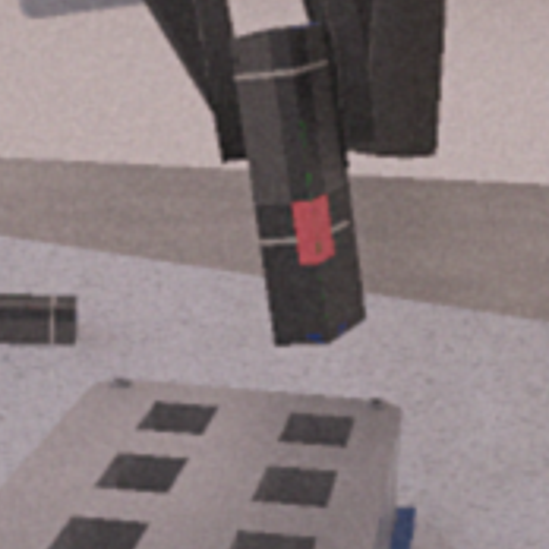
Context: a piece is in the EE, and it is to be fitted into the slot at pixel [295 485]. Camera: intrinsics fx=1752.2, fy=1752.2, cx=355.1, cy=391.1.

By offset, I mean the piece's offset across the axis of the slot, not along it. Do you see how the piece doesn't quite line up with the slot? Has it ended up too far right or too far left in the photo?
It's ended up too far right.

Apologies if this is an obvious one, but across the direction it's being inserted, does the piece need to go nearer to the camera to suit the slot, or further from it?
nearer

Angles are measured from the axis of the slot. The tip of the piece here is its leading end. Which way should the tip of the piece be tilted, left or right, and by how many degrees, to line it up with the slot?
Left, 11 degrees

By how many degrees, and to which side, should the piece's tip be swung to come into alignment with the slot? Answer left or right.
11 degrees, left

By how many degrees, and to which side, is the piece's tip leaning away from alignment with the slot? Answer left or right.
11 degrees, right
